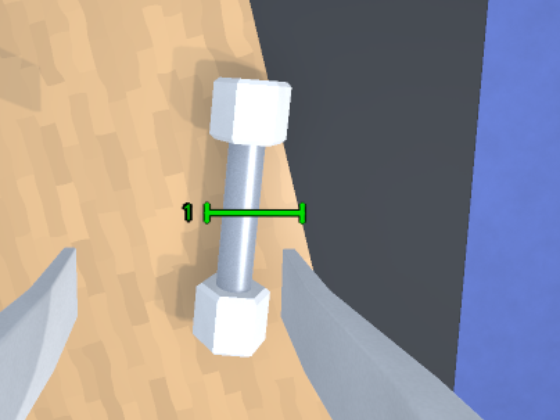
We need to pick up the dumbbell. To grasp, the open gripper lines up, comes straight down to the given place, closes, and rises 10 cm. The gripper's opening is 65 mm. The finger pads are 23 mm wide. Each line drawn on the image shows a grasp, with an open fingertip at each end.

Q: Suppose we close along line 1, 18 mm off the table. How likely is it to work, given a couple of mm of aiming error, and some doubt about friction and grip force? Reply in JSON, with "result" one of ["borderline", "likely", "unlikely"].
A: {"result": "likely"}
